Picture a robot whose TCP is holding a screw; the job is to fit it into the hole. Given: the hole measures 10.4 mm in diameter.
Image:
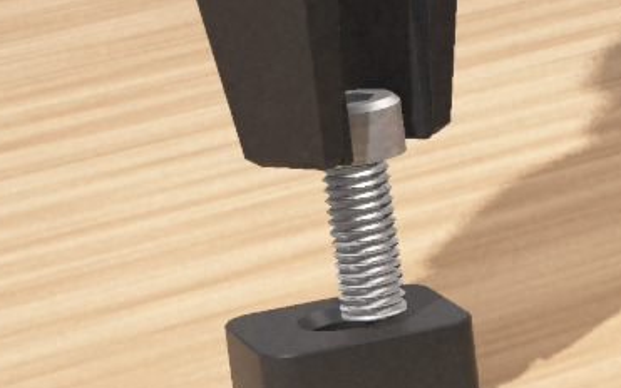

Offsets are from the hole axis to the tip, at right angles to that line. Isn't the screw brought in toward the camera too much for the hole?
Yes

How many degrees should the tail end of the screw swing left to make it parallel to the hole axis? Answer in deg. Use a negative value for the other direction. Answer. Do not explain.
-1

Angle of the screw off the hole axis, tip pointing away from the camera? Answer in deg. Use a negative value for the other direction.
0

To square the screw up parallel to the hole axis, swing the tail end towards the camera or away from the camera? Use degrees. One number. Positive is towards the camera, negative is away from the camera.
0

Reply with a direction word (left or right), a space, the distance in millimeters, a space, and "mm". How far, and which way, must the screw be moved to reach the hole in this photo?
left 4.5 mm

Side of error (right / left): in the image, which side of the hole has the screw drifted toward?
Right

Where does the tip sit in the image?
(374, 313)

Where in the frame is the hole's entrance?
(344, 318)

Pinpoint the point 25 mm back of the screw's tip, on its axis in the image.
(352, 146)

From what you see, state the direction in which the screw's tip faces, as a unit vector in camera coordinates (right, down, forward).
[0.12, 0.98, 0.17]

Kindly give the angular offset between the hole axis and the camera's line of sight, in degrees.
76°

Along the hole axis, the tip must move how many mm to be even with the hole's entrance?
1.1 mm

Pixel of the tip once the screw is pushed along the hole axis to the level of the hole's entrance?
(375, 321)

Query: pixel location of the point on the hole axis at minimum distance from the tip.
(343, 310)
